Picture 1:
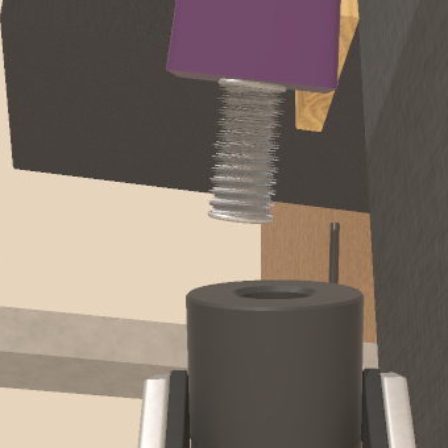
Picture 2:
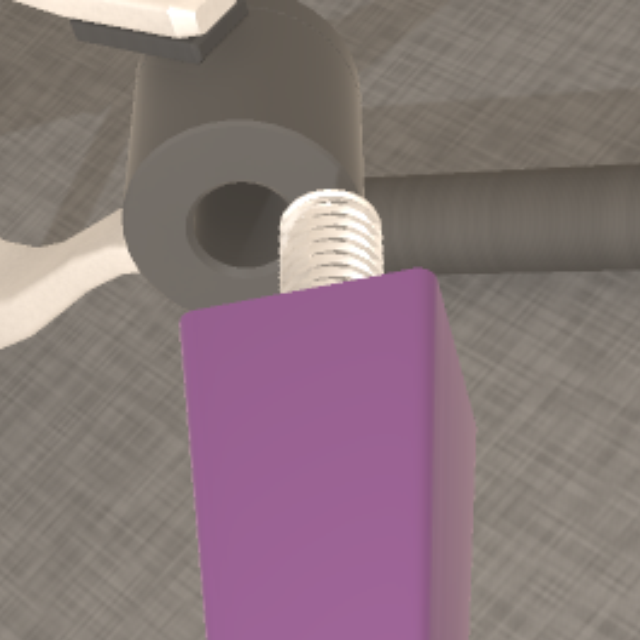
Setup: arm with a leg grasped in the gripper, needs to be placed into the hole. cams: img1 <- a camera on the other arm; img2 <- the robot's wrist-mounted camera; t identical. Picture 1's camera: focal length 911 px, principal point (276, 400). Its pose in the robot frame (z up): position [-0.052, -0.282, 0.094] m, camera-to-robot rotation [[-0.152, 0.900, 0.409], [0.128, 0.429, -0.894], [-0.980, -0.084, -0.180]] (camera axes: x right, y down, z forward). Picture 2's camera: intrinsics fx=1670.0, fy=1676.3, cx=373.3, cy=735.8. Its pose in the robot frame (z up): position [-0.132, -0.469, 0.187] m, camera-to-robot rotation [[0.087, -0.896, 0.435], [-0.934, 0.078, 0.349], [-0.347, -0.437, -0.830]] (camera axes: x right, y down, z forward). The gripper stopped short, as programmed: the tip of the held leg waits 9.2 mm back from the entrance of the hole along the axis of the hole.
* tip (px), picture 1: (239, 219)
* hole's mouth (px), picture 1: (274, 292)
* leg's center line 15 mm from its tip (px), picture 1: (249, 112)
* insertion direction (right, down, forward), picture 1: [0.00, 0.96, 0.27]
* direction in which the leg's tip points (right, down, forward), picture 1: [-0.11, 0.95, 0.29]
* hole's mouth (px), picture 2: (244, 230)
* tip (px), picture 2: (330, 226)
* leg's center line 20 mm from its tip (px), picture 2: (334, 387)
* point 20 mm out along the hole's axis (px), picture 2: (240, 363)
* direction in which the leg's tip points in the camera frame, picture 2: [-0.03, -0.86, 0.50]
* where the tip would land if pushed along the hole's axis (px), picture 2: (329, 168)
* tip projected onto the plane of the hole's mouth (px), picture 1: (240, 281)

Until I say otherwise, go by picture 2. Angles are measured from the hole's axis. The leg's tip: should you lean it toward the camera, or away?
away

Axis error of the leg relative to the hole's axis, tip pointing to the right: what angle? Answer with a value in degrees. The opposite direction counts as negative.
0

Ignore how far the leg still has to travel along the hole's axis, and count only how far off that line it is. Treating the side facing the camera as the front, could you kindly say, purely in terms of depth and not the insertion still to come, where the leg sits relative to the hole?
In front of it

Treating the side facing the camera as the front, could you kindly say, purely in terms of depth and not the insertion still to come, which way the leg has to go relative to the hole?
Toward the back
